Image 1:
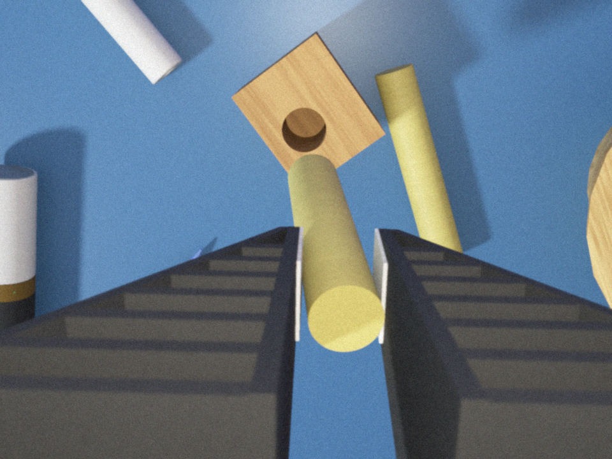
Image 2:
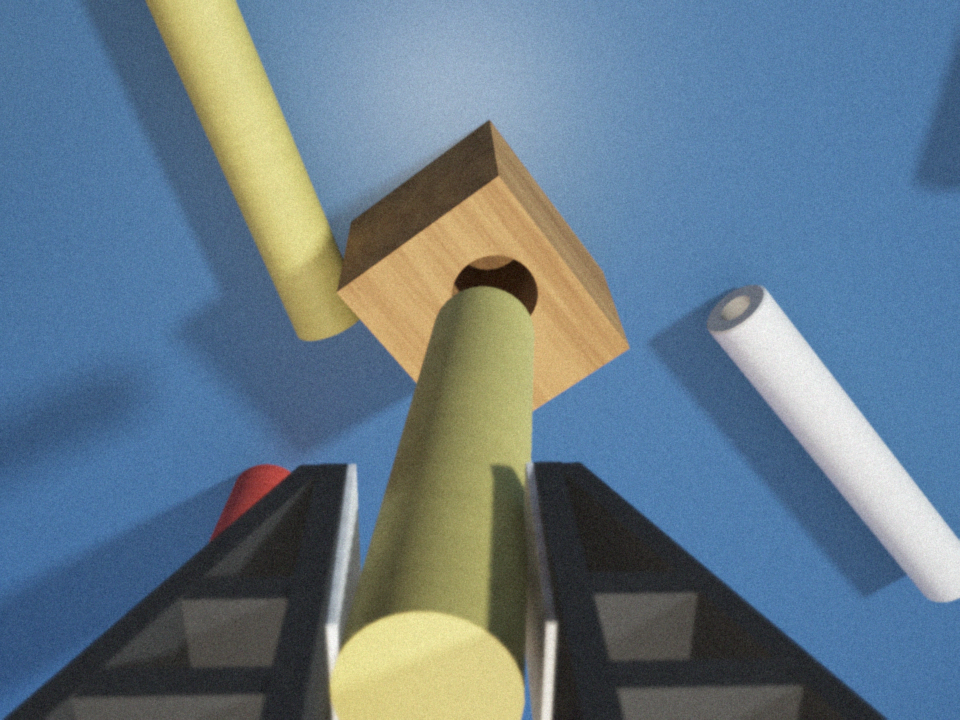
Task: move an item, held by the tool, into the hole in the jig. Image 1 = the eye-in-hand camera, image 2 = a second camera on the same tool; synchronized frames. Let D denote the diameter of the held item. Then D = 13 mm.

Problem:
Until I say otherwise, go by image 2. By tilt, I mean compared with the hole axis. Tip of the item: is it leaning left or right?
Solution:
Right.
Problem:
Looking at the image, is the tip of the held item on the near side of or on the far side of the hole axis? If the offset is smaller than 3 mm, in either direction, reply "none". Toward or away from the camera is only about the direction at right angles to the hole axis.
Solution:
Near side
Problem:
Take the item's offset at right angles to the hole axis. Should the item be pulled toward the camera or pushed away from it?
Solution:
pushed
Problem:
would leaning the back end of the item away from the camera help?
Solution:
yes
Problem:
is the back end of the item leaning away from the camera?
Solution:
no
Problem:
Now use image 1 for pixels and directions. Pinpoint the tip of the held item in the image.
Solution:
x=312, y=177
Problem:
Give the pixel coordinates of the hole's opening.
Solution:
x=304, y=130
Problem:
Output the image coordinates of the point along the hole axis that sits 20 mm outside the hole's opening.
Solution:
x=302, y=142
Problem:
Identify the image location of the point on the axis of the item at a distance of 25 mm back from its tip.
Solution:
x=321, y=214
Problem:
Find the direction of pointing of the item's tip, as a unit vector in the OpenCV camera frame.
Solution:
[-0.07, -0.40, 0.91]
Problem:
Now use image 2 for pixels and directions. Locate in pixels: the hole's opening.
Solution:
x=494, y=295
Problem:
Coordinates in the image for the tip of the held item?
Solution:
x=483, y=335
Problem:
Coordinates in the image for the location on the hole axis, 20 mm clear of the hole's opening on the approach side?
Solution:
x=501, y=353
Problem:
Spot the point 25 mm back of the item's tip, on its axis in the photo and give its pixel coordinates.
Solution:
x=471, y=413
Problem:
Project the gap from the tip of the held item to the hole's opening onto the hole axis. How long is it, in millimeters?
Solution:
29.6 mm
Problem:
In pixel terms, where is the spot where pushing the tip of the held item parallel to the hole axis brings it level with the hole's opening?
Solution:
x=476, y=249
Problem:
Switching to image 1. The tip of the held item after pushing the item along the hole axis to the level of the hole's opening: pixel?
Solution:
x=313, y=155
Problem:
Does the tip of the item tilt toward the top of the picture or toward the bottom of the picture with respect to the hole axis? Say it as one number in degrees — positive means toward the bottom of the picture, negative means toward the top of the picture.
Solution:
-6.4
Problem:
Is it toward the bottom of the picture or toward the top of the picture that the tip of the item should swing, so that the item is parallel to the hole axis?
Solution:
Down
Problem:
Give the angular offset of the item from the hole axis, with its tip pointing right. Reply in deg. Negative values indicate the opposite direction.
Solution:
-5.1
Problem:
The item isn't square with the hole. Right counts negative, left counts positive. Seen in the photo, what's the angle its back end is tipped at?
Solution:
-5.1°
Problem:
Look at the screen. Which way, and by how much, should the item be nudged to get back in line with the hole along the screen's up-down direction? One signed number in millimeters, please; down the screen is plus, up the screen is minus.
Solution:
-7.7 mm
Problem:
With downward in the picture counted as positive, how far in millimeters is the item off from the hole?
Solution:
+7.7 mm
